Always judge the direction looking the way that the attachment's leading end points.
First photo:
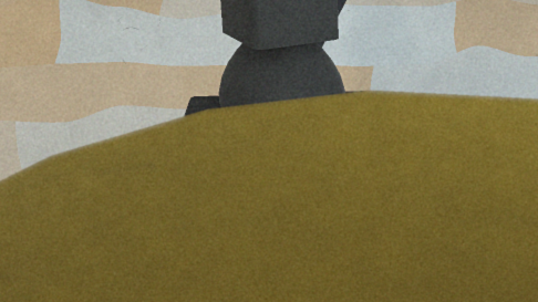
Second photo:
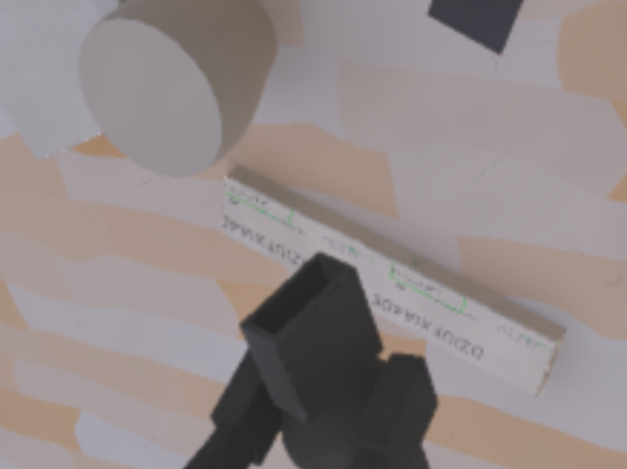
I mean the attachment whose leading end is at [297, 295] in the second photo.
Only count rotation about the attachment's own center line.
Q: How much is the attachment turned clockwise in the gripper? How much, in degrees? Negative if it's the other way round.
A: -20
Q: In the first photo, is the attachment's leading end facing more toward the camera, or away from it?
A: away
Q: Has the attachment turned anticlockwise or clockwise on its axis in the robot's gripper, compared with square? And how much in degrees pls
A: 20° anticlockwise
